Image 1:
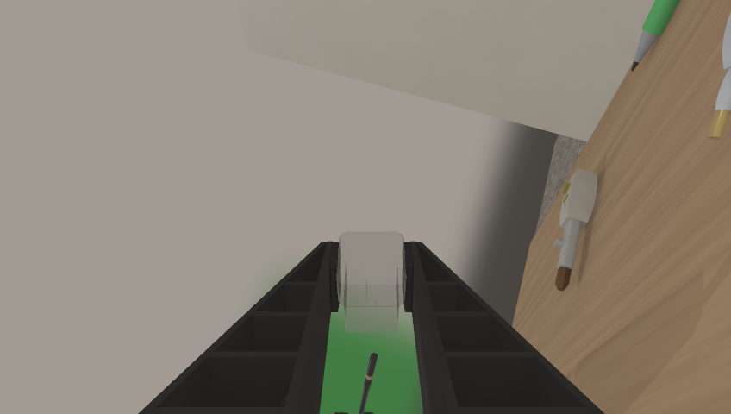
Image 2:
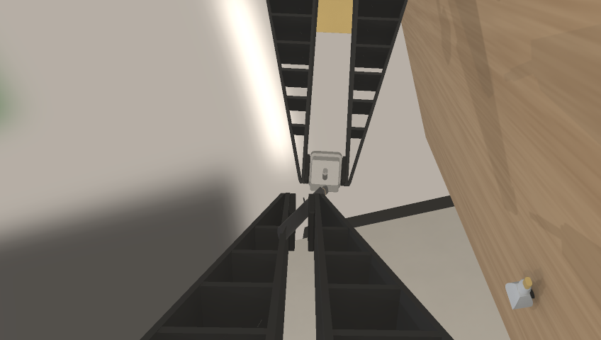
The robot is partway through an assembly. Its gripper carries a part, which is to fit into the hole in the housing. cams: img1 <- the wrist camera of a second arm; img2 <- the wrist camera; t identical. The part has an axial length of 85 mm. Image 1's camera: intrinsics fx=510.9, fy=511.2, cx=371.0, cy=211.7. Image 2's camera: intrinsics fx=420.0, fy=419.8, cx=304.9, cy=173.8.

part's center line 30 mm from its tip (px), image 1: [362, 407]
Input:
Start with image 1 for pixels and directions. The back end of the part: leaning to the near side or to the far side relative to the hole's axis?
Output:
near side
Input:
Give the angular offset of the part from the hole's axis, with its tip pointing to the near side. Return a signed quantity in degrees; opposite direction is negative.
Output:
-5
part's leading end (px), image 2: [325, 189]
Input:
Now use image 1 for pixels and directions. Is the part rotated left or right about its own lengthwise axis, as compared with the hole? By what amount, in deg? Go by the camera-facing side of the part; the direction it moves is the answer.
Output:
left, 16°
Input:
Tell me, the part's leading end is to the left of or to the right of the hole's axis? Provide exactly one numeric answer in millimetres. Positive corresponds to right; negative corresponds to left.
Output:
0.8
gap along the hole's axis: 26.4 mm
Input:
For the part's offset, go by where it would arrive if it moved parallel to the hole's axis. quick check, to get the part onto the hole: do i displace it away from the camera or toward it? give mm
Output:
toward the camera, 0.8 mm
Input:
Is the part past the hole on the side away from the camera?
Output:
Yes
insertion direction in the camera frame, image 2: [0.06, -0.20, 0.98]
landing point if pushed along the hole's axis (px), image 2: [326, 177]
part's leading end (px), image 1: [373, 357]
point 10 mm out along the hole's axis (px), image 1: [371, 329]
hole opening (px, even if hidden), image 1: [371, 310]
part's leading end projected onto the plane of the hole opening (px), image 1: [374, 308]
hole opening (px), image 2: [324, 176]
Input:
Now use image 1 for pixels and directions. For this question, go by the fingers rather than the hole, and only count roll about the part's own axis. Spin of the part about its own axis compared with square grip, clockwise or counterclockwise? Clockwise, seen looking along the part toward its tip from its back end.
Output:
counterclockwise
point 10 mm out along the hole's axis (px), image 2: [324, 180]
